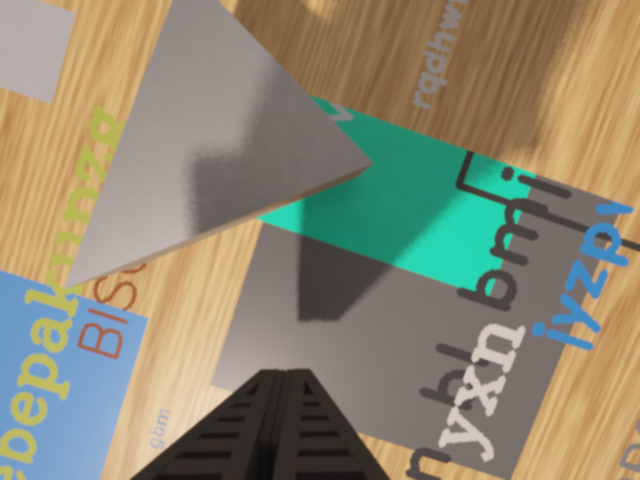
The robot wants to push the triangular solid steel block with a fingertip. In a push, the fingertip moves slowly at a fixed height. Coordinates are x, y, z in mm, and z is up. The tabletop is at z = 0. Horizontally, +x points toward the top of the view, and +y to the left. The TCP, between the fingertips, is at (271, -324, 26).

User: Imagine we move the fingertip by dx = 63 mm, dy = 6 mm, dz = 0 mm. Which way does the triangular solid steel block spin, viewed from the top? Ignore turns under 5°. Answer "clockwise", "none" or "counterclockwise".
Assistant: counterclockwise
